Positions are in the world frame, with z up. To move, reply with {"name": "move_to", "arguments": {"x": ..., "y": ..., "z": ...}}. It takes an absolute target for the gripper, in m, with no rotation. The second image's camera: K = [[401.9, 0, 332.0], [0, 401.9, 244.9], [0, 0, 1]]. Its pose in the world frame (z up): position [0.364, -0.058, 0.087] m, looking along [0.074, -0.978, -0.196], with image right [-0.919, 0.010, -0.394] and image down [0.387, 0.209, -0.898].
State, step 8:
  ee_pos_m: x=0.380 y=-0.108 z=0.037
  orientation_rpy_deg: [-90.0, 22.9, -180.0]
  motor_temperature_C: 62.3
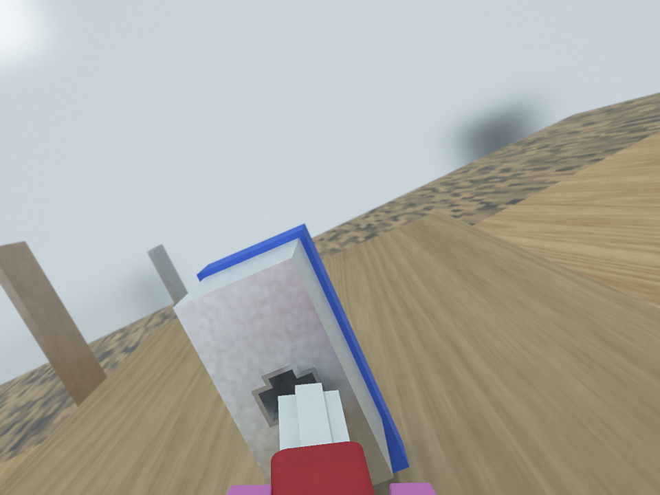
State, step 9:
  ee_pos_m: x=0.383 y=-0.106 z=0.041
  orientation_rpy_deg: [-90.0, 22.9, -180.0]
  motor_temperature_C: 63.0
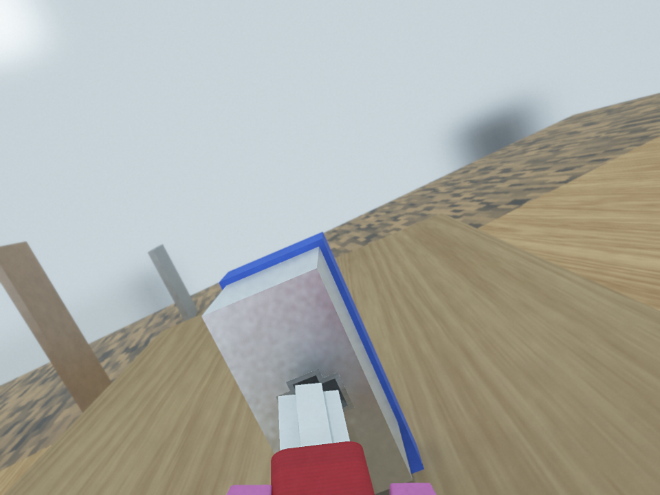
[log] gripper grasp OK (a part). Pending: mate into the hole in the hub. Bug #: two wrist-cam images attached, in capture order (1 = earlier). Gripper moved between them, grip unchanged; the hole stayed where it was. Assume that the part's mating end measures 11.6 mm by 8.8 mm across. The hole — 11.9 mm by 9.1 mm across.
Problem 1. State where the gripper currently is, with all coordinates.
x=0.383 y=-0.106 z=0.041

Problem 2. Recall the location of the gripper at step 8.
x=0.380 y=-0.108 z=0.037

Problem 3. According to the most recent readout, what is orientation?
[-90.0, 22.9, -180.0]
